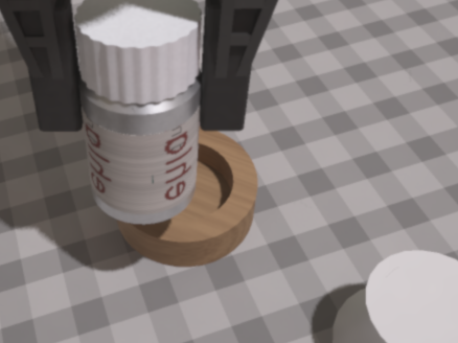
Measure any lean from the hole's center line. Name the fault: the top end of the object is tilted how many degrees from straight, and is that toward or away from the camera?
7 degrees away from the camera

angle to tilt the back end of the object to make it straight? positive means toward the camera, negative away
+7°

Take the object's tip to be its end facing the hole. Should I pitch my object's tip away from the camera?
Yes.

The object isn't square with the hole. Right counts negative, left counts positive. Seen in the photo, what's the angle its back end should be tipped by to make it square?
3°

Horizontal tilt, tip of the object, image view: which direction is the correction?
Right

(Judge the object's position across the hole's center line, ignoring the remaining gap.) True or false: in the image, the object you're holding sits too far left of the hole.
True

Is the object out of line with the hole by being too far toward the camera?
Yes

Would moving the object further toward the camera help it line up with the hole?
No

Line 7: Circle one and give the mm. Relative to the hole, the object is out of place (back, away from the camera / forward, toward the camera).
Forward, toward the camera, 12.8 mm
